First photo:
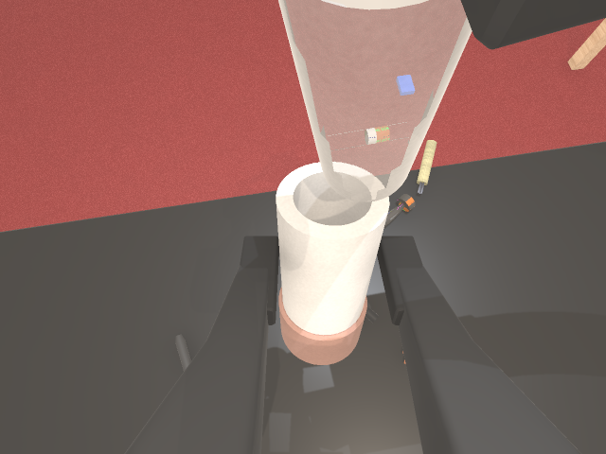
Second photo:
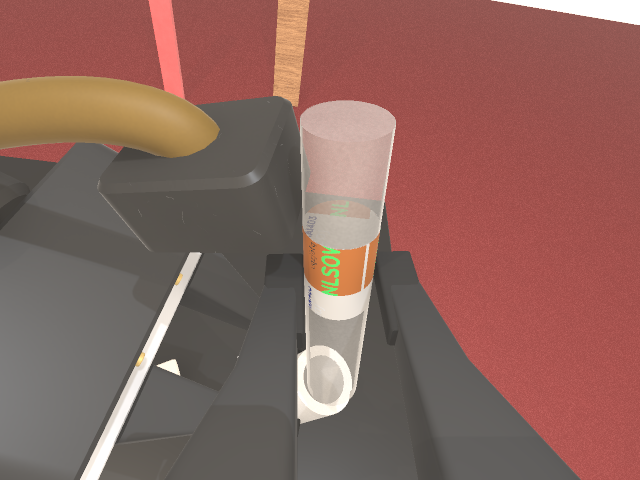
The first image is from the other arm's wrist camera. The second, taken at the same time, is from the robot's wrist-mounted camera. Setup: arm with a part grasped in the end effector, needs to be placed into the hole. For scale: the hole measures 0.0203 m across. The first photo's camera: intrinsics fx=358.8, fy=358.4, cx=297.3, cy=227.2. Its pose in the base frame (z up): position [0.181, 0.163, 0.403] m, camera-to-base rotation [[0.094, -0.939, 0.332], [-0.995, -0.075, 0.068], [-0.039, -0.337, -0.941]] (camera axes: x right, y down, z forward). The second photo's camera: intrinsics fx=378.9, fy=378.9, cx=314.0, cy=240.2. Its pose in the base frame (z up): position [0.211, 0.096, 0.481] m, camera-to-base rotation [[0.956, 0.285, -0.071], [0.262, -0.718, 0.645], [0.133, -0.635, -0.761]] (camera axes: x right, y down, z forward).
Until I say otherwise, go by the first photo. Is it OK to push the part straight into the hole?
No. Tilt the part's rear end 3 deg to the right and 32 deg further from the camera, pivoting on its tip. Move the part 7 mm to the left and 3 mm further from the camera. Then slide it straight in.
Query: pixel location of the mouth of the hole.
(332, 196)
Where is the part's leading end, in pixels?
(365, 160)
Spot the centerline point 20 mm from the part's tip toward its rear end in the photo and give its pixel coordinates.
(368, 117)
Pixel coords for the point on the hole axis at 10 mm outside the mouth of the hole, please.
(335, 165)
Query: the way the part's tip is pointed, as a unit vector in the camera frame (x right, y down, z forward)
[0.15, 0.18, 0.97]
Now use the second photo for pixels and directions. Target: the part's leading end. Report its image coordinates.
(331, 382)
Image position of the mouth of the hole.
(324, 378)
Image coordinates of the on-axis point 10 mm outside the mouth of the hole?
(336, 373)
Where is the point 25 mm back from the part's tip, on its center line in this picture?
(333, 347)
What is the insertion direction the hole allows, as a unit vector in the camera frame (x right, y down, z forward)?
[-0.48, 0.48, 0.73]
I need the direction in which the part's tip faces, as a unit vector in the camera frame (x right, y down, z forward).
[0.00, 0.74, 0.67]
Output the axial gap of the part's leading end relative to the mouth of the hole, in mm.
15
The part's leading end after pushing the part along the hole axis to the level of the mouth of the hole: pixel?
(313, 389)
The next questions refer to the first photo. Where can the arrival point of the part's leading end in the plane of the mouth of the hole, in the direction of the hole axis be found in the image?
(357, 207)
